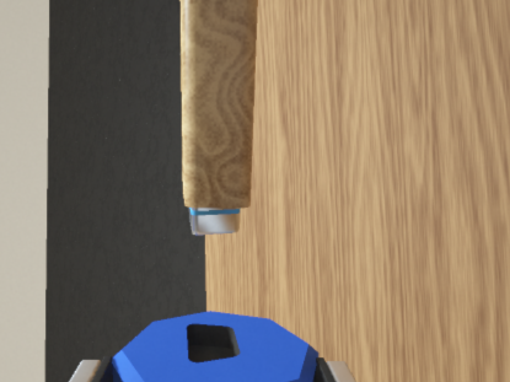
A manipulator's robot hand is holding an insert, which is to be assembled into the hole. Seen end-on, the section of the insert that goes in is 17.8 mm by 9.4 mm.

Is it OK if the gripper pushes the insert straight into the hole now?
Yes. It's lined up and straight, so guide it straight in.
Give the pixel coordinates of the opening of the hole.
(212, 341)
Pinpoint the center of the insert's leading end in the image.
(213, 225)
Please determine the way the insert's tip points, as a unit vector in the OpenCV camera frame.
[-0.02, 0.94, 0.35]
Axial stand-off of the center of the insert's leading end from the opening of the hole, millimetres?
26 mm
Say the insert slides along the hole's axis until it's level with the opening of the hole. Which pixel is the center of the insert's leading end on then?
(212, 341)
